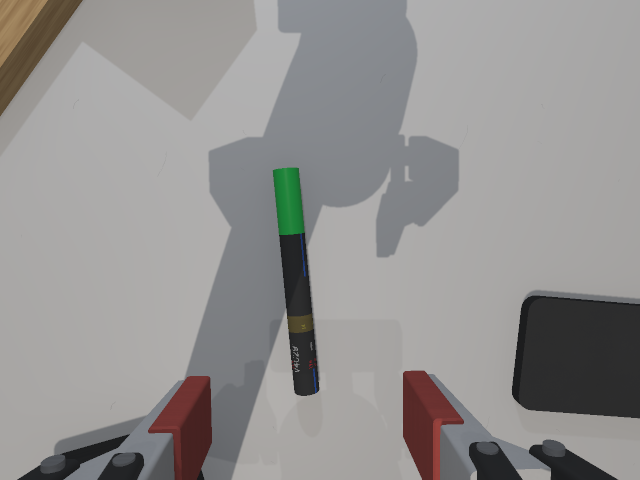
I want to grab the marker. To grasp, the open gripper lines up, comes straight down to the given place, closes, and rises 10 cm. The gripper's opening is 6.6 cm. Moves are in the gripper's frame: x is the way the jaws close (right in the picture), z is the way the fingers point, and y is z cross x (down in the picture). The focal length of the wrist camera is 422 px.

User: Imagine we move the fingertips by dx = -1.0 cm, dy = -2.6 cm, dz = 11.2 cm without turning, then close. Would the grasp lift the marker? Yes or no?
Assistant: No

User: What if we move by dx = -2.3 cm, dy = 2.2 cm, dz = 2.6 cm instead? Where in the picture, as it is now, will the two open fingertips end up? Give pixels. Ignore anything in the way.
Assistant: (170, 434) and (332, 429)

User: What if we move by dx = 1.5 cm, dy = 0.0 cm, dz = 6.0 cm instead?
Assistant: (269, 352) and (404, 349)
